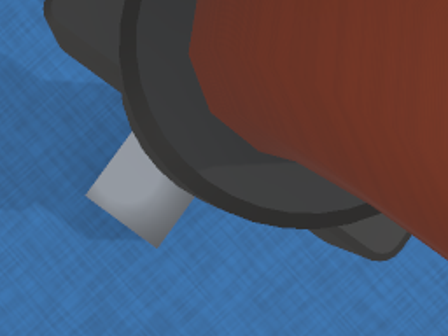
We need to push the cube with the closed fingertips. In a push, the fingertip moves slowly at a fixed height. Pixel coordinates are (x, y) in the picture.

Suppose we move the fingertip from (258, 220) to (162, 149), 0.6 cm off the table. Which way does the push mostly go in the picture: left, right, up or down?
left

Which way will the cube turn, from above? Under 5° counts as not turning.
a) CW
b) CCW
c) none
b
